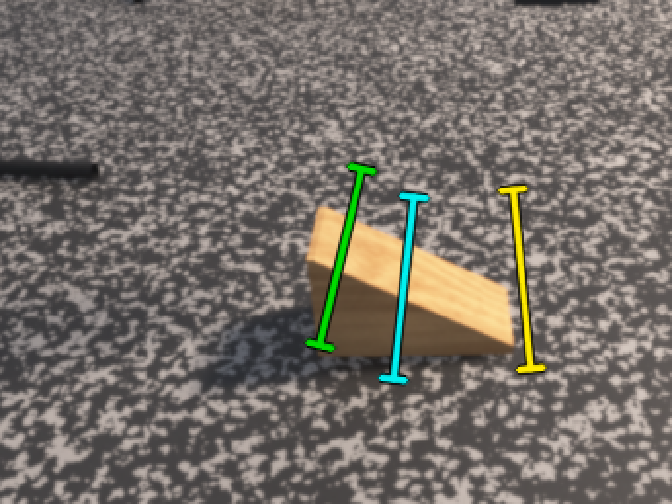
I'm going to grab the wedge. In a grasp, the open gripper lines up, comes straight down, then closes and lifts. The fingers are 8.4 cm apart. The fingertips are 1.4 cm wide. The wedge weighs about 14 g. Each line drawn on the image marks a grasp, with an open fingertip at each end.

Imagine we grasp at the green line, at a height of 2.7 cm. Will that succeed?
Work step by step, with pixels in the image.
Open fingertips: (319, 345) and (362, 168)
Way in: clear.
The fingers overlap it by 0.4 cm from their tips.
Width at the pads: 2.5 cm
Once gripped, the pads press on it head-on.
Weight: about 14 g
Center of mass: (389, 294), 1.4 cm horizontally from the middle of where it's gripped
The pads can hold that.
Answer: Yes.
